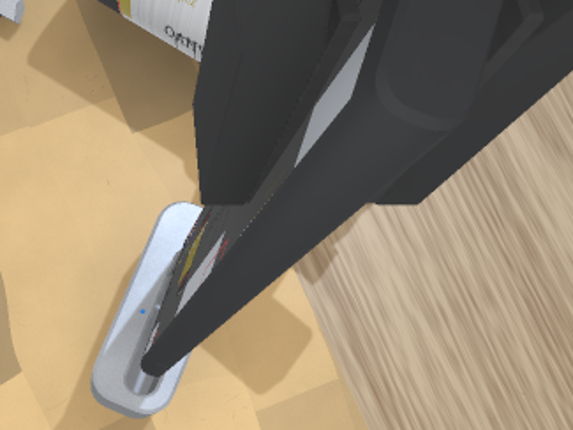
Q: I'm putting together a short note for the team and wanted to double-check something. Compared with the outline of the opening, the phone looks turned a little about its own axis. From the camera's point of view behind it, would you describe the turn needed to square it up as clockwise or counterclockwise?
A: Clockwise

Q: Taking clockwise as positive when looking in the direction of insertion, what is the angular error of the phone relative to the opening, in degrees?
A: -3°

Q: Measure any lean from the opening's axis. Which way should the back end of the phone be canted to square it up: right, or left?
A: It should be canted left.

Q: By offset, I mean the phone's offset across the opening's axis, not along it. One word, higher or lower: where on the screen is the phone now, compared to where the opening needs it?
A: higher

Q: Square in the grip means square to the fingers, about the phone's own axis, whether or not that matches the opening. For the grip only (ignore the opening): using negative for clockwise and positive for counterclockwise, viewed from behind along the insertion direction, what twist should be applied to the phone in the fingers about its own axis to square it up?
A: 21°

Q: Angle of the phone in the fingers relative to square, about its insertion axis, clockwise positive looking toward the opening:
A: +21°

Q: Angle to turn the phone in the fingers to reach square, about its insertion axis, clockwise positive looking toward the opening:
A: -21°

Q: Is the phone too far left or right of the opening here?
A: right

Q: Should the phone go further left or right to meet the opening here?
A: left

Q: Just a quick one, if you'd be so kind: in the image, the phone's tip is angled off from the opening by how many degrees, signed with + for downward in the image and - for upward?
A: +2°

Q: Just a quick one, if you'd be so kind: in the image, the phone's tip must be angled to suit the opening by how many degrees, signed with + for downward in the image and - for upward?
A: -2°

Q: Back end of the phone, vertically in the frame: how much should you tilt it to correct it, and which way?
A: 2°, down
